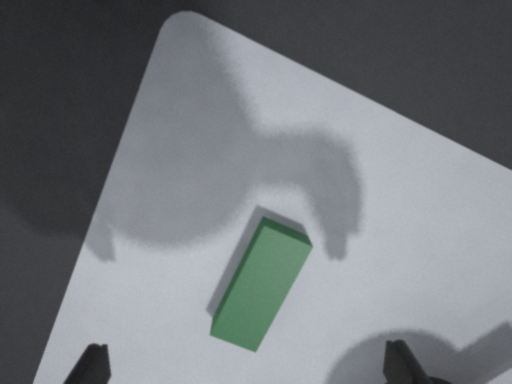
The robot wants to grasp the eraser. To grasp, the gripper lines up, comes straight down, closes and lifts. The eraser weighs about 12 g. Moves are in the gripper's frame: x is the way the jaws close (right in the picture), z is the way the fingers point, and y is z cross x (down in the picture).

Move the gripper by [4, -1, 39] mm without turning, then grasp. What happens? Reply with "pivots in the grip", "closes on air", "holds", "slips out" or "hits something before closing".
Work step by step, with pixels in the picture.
Open fingertips: [153, 291] and [358, 290]
Their height above the table: 7 mm
Way in: clear.
The fingers overlap it by 6 mm from their tips.
Width at the pads: 29 mm
Once gripped, the pads press on it head-on.
Weight: about 12 g
Center of mass: [259, 285], 3 mm horizontally from the middle of where it's gripped
The pads can hold that.
Answer: holds
